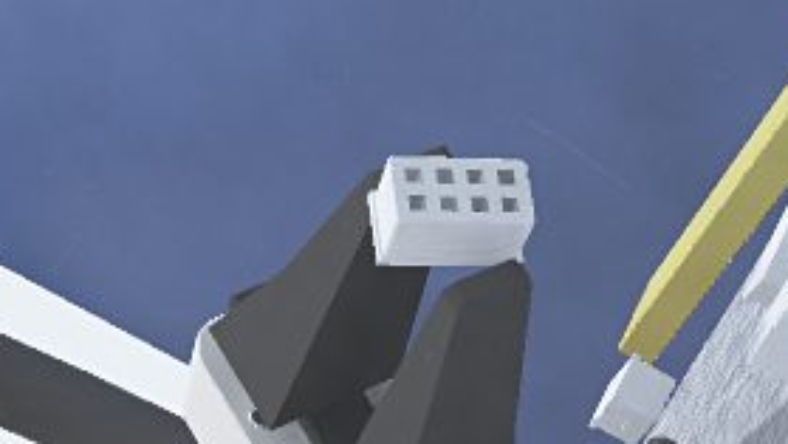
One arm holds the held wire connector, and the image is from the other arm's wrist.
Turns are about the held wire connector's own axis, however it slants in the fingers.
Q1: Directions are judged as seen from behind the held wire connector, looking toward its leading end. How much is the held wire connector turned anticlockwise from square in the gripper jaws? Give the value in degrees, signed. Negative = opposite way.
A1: +24
